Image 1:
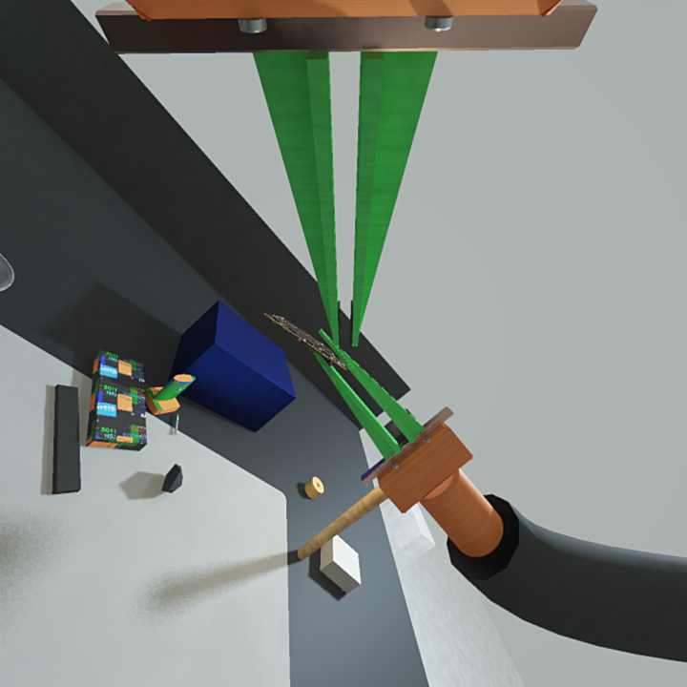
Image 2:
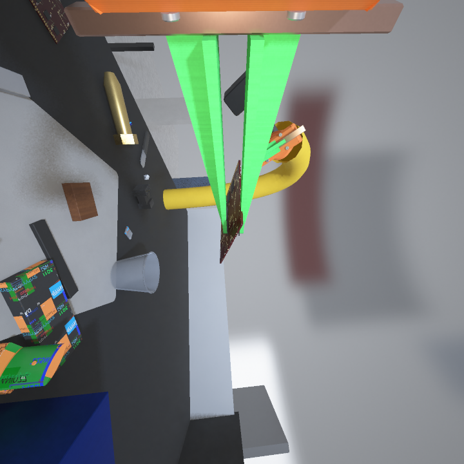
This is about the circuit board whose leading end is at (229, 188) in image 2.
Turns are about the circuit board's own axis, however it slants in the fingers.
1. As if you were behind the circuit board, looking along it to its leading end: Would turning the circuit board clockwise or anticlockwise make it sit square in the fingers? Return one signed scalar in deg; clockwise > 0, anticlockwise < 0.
-15.5
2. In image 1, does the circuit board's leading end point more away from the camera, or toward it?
Toward
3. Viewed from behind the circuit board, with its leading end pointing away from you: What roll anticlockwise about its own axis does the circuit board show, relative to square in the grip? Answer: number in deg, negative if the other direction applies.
-15.5
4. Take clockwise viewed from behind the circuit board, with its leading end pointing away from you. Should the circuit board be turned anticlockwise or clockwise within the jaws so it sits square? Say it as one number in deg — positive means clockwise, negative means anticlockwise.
-15.5
